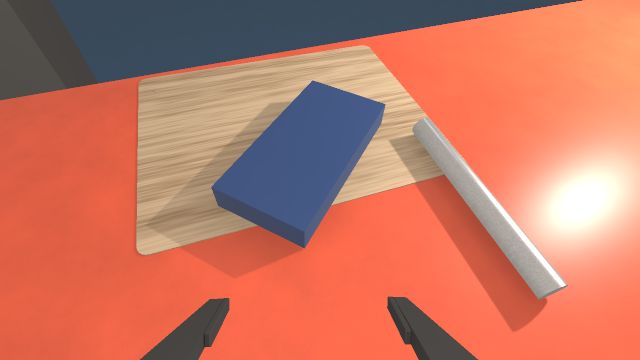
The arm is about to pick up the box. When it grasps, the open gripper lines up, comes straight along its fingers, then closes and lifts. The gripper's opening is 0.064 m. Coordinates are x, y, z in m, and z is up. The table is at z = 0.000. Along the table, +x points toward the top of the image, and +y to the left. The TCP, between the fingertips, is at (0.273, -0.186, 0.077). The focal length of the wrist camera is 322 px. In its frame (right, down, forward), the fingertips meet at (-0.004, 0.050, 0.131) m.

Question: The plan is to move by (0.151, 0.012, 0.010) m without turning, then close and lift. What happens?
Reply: The fingers miss it, and close on air.

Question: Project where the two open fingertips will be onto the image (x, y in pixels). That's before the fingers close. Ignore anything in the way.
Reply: (248, 71) and (342, 72)

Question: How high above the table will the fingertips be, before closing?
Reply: 0.088 m

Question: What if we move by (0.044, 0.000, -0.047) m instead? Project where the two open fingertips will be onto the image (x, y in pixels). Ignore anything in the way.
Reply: (257, 255) and (362, 255)

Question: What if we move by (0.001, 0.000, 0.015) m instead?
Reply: (222, 288) and (394, 287)

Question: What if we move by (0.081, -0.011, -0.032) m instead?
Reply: (278, 192) and (378, 192)

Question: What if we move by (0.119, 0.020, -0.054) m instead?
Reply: (244, 169) and (327, 169)

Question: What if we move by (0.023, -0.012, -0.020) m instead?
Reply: (268, 270) and (396, 269)

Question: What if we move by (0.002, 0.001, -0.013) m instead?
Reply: (233, 309) and (378, 308)
